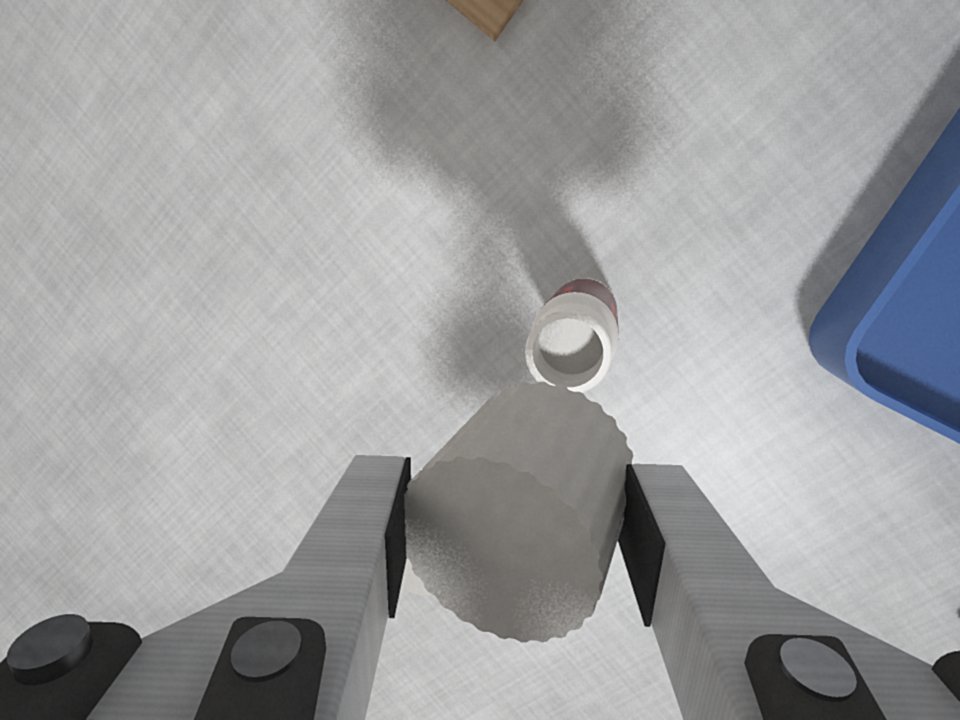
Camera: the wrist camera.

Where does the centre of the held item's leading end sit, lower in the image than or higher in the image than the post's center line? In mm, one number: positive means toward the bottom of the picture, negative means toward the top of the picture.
6.2
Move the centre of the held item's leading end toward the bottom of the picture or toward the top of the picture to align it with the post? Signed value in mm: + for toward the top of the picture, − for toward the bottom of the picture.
6.2
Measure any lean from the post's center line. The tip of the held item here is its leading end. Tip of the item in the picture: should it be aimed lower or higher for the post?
lower
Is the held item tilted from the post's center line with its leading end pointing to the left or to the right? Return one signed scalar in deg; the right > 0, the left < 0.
11
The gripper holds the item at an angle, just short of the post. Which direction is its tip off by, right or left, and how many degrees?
Right, 11 degrees
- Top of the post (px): [567, 353]
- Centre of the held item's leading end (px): [547, 460]
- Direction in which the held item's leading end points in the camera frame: [0.40, -0.34, 0.85]
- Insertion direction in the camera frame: [0.23, -0.22, 0.95]
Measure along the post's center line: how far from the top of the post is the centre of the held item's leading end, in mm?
Hard to tell when looking along the axis: probably 35 to 47 mm. A side view would settle it.
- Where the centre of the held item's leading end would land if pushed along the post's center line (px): [570, 382]
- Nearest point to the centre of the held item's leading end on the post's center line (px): [543, 418]
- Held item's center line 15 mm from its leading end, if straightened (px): [533, 511]
